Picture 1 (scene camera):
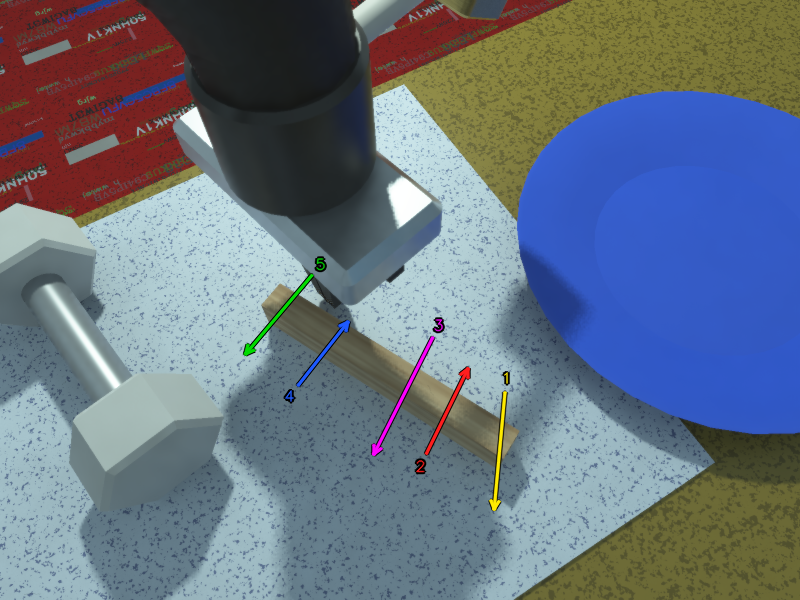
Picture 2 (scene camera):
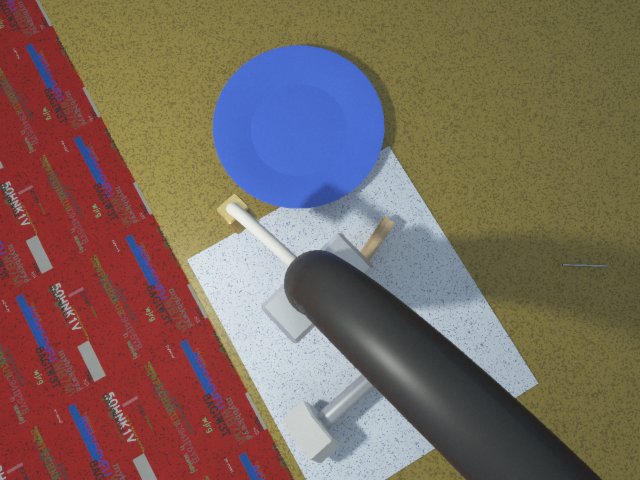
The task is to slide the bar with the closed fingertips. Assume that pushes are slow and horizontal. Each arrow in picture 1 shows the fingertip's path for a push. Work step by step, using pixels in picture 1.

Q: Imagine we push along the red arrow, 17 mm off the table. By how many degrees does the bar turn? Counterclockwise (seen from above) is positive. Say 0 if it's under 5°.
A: Center of mass: (384, 372)
Path: (426, 453) to (467, 368)
Looking along the push, its line passes 43 mm right of the center of mass.
Pushing on the right turns it counterclockwise.
Answer: 26
